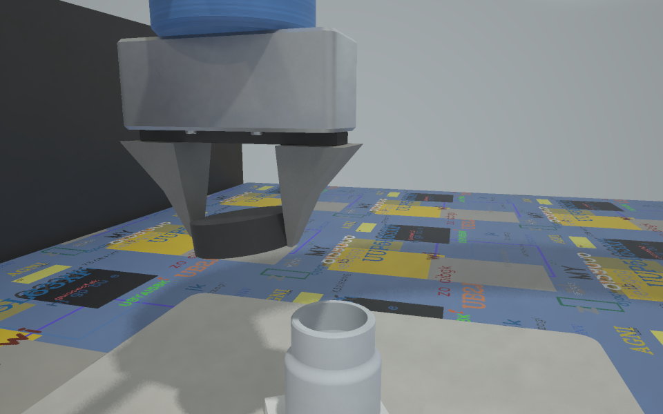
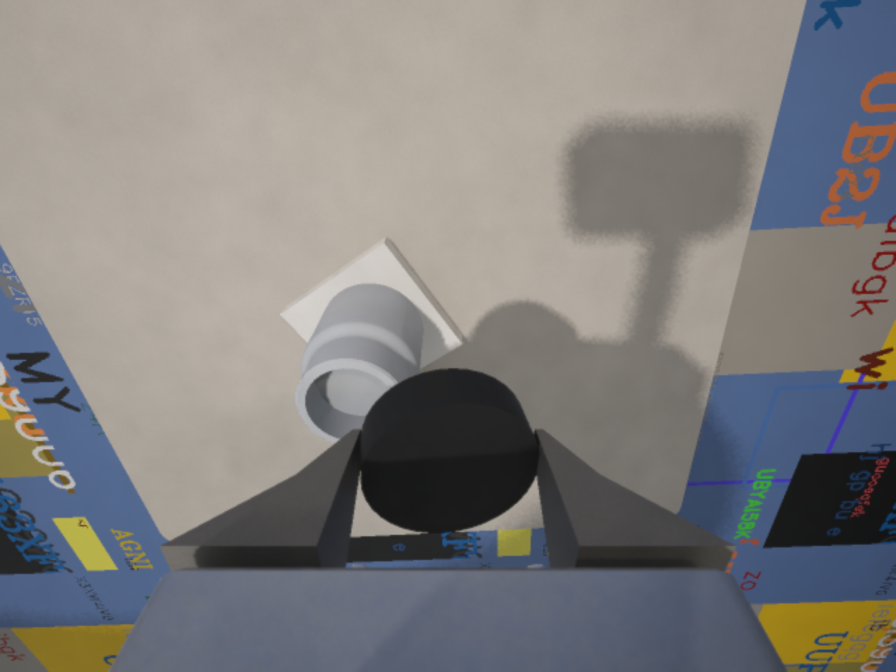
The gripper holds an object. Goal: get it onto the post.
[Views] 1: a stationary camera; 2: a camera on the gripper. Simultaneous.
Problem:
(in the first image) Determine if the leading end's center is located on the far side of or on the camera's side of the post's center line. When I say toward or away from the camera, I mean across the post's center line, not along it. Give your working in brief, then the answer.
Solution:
The first image: leading end at (247,245), post at (333,316)
The second image: leading end at (444,435), post at (350,406)
Let g be the gap along the axis, d the offset away from the first image's camera, and s the offset to the right in the first image
s ≈ -44.7 mm
In the first image it looks 35.1 mm out along the axis: 0.9 g + 0.42 d + 0.04 s = 35.1
In the second image it looks 30.3 mm across the axis (right is positive): 0.67 d - 0.74 s = 30.3
Solving: g = 42.9 mm, d = -4.1 mm
=> camera's side
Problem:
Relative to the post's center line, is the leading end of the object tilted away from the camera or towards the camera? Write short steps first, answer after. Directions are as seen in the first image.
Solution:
If it were straight, the object would be seen about 74° from end-on
It's seen about 80° from end-on
Its tail end leans 80 - 74 = 6° away from the camera, so its leading end points towards the camera
=> towards
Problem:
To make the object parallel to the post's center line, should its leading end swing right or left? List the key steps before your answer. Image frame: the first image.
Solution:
Leading end at (247,245)
10 mm back along its center line: (244,226)
If it were straight, that would be at (246,226)
The difference has a component of 2.5 px left
At about 1.99 px/mm, that's 2.5 / 1.99 = 1.3 mm
Its tail end leans asin(1.3 / 10) = 7° that way, so its leading end points right
=> left
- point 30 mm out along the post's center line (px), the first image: (333,264)
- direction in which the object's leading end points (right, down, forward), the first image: [0.13, 0.98, 0.12]
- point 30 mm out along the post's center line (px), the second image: (336,458)
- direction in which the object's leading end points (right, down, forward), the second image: [-0.15, -0.51, 0.84]
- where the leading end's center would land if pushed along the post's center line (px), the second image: (444,362)
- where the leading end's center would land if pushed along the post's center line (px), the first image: (249,323)
